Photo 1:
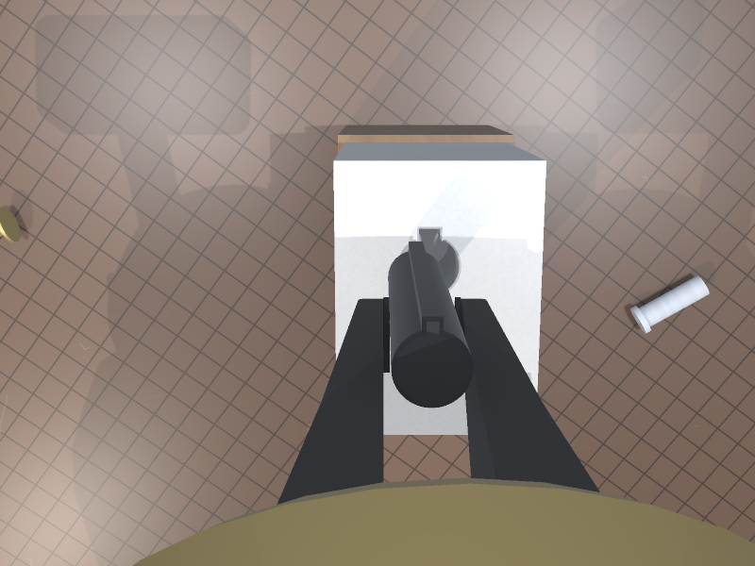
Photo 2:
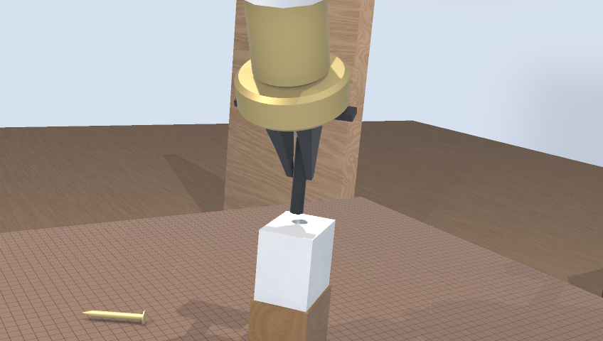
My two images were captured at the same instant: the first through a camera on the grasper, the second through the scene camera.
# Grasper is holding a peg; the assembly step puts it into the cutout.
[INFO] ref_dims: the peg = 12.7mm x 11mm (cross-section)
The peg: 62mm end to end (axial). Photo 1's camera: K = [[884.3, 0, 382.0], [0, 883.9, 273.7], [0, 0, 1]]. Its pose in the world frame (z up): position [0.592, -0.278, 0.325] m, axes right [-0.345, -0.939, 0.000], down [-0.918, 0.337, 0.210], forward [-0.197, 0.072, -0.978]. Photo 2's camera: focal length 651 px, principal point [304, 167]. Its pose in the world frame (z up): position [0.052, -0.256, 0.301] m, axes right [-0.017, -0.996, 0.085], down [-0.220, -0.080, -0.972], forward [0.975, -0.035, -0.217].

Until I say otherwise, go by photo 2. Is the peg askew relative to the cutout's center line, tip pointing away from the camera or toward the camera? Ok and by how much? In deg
toward, 1 degree
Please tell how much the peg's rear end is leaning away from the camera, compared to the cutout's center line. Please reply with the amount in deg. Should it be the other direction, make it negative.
1
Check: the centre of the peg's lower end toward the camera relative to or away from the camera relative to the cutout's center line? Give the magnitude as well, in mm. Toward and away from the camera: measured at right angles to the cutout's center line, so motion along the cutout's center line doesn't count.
away, 0.5 mm
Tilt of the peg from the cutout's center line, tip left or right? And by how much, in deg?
0 degrees
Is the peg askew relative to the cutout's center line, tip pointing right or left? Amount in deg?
0 degrees
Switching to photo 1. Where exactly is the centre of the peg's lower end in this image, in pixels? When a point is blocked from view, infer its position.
[415, 276]
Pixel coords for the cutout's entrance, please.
[429, 266]
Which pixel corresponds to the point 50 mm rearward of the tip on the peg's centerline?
[427, 346]
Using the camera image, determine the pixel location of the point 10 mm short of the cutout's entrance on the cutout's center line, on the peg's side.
[432, 277]
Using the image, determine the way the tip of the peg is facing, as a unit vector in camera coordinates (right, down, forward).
[0.00, -0.20, 0.98]
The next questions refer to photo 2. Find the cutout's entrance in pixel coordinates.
[299, 221]
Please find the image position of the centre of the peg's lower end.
[296, 212]
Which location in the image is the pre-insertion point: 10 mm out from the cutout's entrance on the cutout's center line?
[300, 209]
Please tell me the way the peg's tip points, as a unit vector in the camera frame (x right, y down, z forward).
[-0.09, 0.97, 0.21]
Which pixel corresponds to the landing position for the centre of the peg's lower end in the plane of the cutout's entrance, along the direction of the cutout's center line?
[295, 221]
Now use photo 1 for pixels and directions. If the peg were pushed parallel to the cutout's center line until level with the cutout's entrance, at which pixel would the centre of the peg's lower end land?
[414, 269]
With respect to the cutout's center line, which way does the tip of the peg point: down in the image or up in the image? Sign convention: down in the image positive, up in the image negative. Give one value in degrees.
1
